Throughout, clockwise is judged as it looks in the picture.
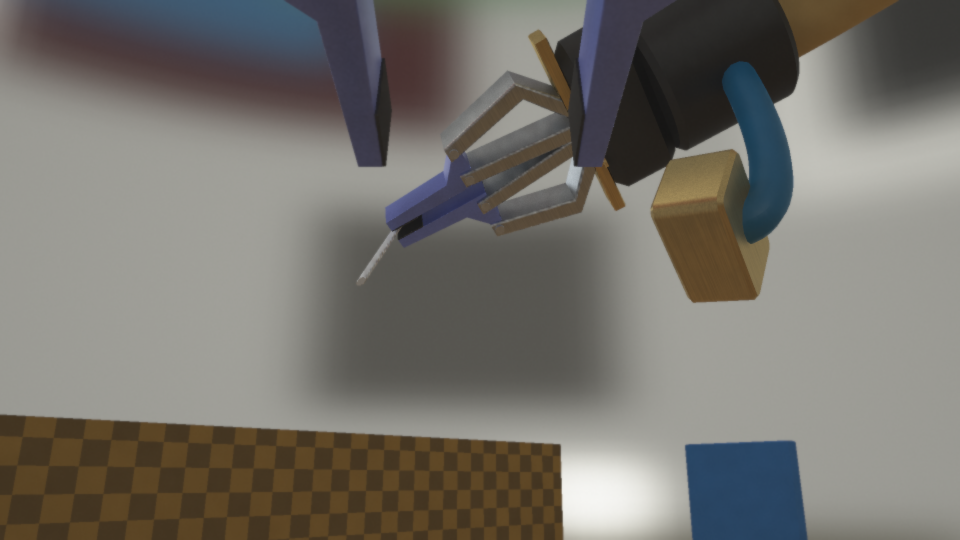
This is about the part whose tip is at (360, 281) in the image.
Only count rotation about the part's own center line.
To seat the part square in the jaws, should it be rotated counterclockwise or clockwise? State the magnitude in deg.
23° clockwise
